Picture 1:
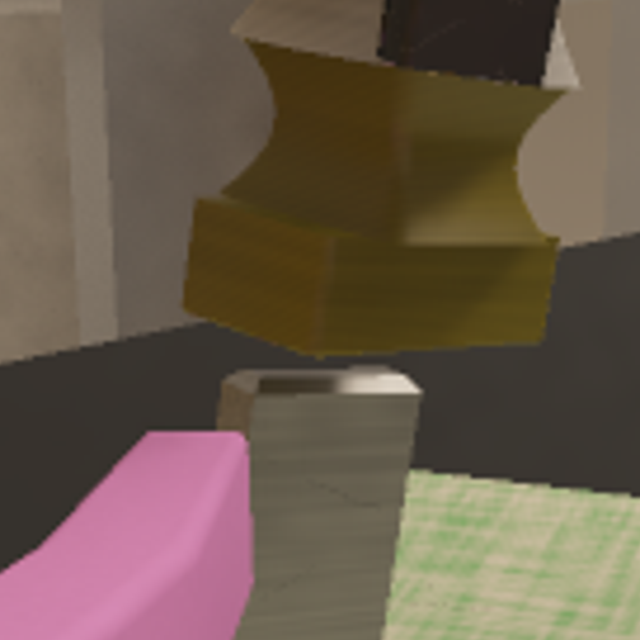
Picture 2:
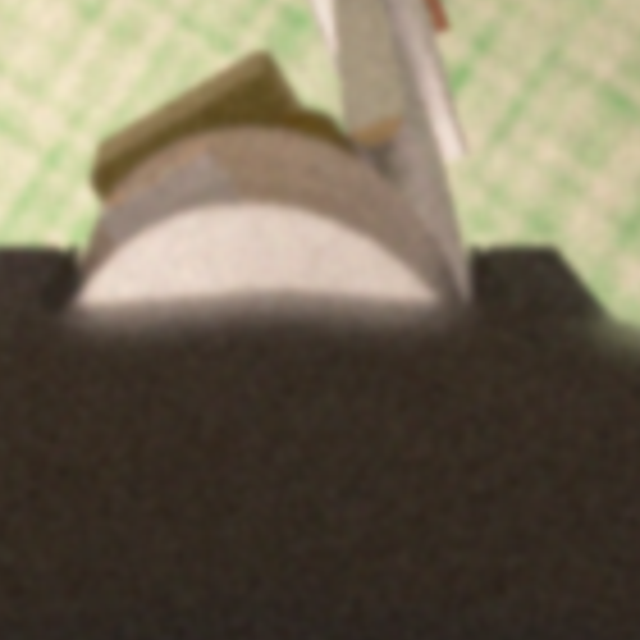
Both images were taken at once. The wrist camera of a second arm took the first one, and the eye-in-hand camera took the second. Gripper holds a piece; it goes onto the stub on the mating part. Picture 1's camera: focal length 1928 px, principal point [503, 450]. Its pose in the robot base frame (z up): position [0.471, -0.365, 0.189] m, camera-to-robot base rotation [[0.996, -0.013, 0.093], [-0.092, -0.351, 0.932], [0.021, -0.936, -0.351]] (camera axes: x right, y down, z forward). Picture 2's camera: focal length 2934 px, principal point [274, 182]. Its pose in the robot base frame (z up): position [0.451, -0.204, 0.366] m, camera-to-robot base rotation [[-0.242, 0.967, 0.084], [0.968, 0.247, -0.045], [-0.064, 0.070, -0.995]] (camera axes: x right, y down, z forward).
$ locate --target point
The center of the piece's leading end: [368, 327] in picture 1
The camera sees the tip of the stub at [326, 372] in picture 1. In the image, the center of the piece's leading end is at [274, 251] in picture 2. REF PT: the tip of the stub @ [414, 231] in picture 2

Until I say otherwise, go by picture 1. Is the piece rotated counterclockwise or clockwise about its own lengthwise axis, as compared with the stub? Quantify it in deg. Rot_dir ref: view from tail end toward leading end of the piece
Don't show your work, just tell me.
10.4 degrees counterclockwise
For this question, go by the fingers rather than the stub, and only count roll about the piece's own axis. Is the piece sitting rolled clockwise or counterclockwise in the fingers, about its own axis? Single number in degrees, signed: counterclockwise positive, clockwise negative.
30.9
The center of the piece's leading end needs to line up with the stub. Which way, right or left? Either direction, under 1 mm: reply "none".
Left
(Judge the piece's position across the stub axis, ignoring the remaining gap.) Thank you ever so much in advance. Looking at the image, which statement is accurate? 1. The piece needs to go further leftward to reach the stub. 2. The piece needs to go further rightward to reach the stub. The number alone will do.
1
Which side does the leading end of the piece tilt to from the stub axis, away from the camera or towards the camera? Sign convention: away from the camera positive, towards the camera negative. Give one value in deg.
0.0
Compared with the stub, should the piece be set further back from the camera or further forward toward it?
Further back
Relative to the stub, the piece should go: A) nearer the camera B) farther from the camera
B
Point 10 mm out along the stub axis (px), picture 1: [342, 260]
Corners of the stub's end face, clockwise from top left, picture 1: [244, 369], [387, 368], [404, 375], [260, 376]
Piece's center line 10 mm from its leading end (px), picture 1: [386, 206]
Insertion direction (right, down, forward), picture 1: [-0.16, 0.96, 0.23]
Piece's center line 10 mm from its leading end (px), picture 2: [274, 287]
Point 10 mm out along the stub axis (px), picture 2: [420, 265]
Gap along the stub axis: 6.5 mm
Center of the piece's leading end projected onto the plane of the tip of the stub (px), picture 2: [274, 229]
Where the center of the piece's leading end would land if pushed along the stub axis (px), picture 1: [357, 404]
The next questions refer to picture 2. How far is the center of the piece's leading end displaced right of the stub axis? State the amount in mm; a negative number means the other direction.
-11.0
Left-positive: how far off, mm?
11.0 mm
